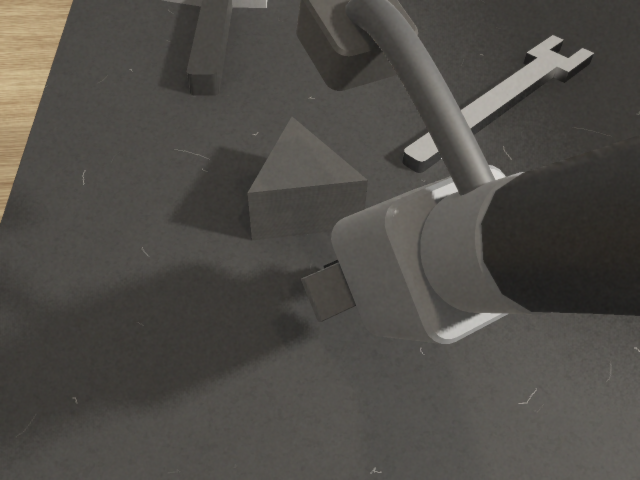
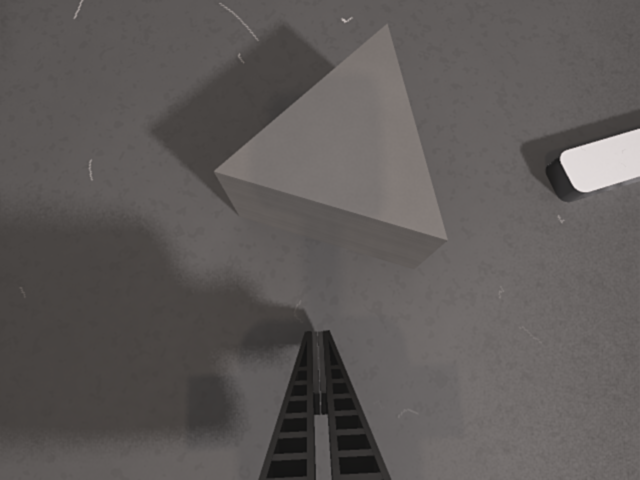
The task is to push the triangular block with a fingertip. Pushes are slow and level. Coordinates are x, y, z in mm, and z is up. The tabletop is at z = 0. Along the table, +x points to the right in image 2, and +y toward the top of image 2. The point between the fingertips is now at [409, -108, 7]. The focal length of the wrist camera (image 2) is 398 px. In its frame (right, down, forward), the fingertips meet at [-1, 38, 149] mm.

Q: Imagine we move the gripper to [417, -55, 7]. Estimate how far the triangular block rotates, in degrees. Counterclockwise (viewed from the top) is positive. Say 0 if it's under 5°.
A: 0

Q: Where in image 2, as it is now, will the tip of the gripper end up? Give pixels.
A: [337, 208]

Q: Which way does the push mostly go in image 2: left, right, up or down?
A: up

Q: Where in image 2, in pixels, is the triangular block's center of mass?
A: [345, 168]
